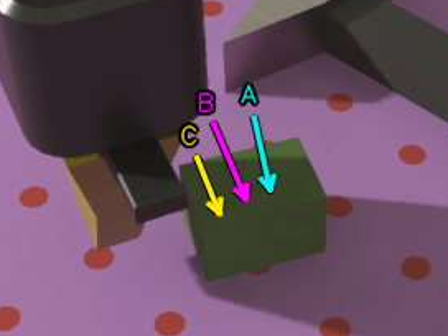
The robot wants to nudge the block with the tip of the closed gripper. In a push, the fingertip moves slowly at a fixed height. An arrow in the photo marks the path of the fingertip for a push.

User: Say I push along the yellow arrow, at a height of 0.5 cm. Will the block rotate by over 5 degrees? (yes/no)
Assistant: yes
